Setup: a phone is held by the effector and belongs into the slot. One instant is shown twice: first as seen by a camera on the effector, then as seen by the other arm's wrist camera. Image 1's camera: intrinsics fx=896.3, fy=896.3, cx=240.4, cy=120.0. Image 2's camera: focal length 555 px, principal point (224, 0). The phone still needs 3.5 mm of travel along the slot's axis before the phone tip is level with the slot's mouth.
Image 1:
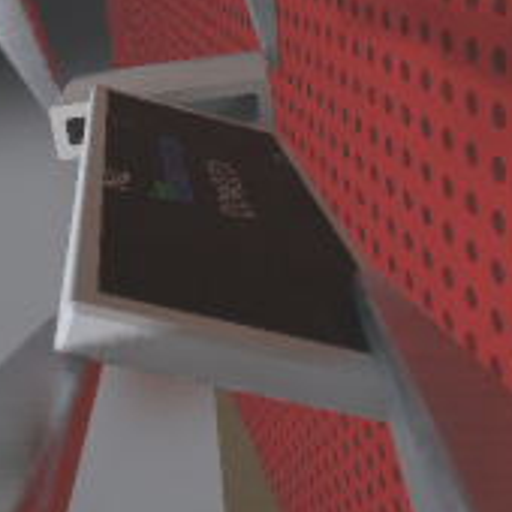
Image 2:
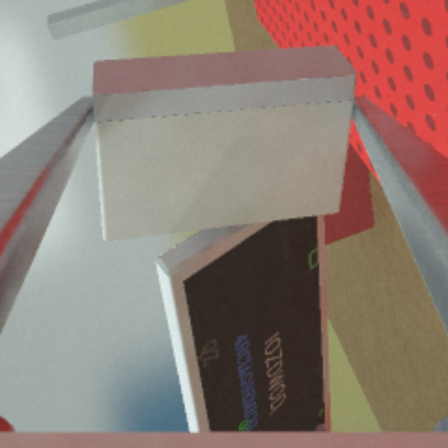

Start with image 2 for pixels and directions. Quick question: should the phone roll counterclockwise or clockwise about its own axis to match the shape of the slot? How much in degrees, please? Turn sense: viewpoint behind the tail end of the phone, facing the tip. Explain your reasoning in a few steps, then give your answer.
Across its tip, its midline runs from (163, 263) to (312, 167)
Matched to the slot, that would run from (151, 231) to (334, 191)
So it's rolled about 25° clockwise
Answer: counterclockwise, 25°

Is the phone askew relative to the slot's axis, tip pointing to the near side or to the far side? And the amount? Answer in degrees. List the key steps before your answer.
Tip at (244, 211)
50 mm back along its center line: (258, 334)
If it were straight, that would be at (238, 337)
The difference has a component of 4.0 px to the far side
At about 3.05 px/mm, that's 4.0 / 3.05 = 1.3 mm
Its tail end leans asin(1.3 / 50) = 1° that way, so its tip points to the near side
Answer: near side, 1°

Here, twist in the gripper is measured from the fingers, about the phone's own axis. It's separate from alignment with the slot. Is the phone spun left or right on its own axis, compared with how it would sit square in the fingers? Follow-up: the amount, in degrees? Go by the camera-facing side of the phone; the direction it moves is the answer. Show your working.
Across its tip, its midline runs from (163, 263) to (312, 167)
Square in the fingers, that would run from (152, 241) to (329, 184)
So it's rolled about 18° right
Answer: right, 18°

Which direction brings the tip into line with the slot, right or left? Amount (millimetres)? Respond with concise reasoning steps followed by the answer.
Tip at (244, 211), slot at (221, 204)
Gap along the axis ≈ 3.5 mm
Pushed straight in, it lands at (245, 201)
Its miss has a component of 24.1 px right
Scale that way ≈ 3.72 px/mm
Offset = 24.1 / 3.72 = 6.5 mm
Answer: left, 6.5 mm

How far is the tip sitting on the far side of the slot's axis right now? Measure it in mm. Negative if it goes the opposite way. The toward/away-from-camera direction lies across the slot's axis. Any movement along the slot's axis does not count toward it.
+1.8

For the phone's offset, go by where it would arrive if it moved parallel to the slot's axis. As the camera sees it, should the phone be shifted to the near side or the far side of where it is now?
the near side

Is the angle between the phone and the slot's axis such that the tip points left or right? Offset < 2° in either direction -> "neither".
left
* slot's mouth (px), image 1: (162, 119)
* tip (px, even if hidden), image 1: (186, 120)
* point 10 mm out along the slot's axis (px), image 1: (160, 129)
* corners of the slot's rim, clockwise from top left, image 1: (64, 119), (257, 92), (261, 119), (69, 146)
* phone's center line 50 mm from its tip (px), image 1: (203, 174)
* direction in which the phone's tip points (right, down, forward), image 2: [-0.10, -0.91, -0.40]
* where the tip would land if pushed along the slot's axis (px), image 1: (186, 117)

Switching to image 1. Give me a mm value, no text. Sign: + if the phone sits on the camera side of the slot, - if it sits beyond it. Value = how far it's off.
2.2

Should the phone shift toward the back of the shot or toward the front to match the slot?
Toward the back

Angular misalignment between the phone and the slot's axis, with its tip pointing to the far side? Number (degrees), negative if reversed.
+3
